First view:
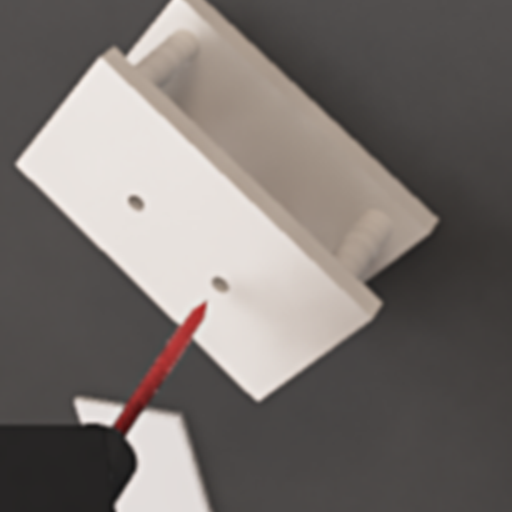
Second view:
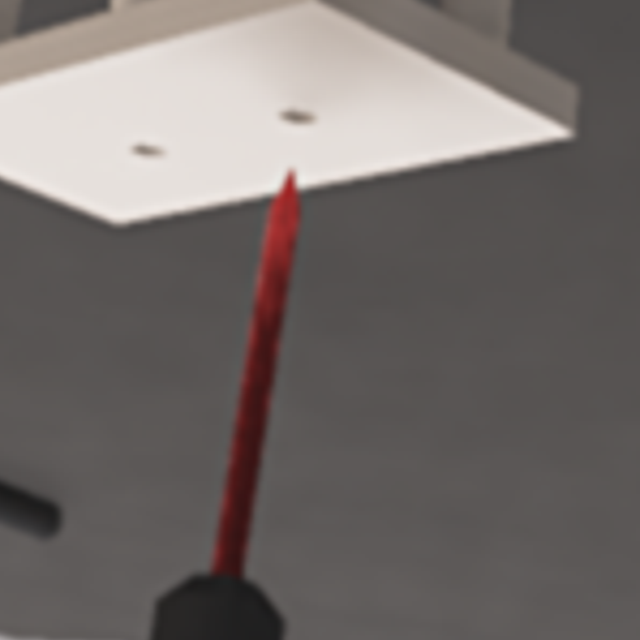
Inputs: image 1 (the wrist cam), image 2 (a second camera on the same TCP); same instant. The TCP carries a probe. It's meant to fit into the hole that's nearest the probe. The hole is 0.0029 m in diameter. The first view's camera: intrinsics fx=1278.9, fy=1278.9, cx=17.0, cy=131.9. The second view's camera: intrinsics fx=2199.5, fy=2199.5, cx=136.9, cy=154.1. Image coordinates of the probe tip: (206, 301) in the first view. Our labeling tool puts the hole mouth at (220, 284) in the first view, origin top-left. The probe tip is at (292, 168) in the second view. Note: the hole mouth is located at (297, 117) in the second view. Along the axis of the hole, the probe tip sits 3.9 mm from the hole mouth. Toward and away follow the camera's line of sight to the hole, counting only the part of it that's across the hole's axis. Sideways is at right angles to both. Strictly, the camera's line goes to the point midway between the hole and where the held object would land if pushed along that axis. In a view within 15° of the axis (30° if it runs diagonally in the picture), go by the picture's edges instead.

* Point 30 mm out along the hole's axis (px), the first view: (108, 417)
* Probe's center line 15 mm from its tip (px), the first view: (163, 364)
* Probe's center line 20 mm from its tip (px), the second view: (250, 431)
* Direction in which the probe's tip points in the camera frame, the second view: [0.17, -0.89, 0.41]
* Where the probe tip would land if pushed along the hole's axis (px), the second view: (298, 117)
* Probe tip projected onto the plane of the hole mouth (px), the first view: (220, 285)
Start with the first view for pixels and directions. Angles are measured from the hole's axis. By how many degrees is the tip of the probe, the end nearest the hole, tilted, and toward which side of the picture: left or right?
3.8° to the left
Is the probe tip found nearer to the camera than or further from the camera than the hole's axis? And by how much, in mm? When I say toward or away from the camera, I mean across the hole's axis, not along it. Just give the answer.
0 mm
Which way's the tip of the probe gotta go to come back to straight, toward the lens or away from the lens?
Toward
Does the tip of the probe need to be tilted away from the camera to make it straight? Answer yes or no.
no
